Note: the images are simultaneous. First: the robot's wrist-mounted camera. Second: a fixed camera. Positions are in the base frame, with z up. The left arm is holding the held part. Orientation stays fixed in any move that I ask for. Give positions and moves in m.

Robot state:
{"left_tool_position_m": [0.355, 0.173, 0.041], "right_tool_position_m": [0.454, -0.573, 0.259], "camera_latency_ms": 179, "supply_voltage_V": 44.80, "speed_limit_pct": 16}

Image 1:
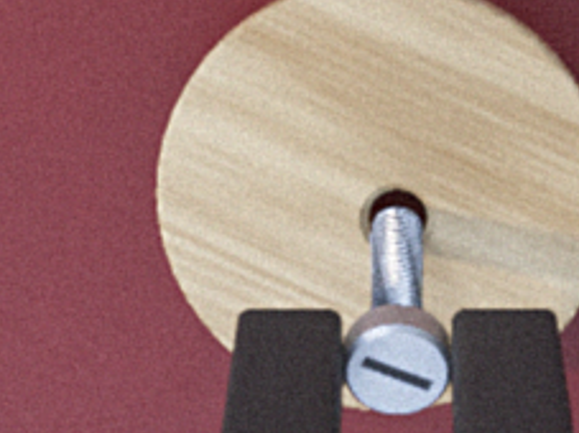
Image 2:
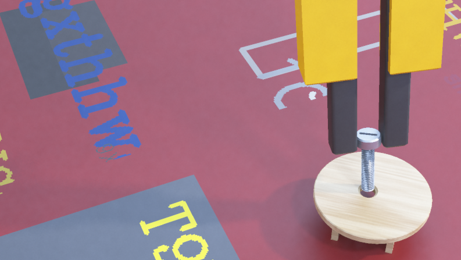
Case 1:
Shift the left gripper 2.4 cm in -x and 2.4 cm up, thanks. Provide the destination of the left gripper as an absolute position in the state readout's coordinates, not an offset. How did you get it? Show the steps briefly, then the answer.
Now at [0.355, 0.173, 0.041]
Move by [-0.024, 0.000, 0.024]
x: 0.355 - 0.024 = 0.331
y: 0.173 + 0.000 = 0.173
z: 0.041 + 0.024 = 0.065
So: [0.331, 0.173, 0.065]
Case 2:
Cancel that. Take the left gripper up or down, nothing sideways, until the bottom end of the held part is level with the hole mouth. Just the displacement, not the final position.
[0.000, 0.000, -0.001]
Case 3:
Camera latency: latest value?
179 ms
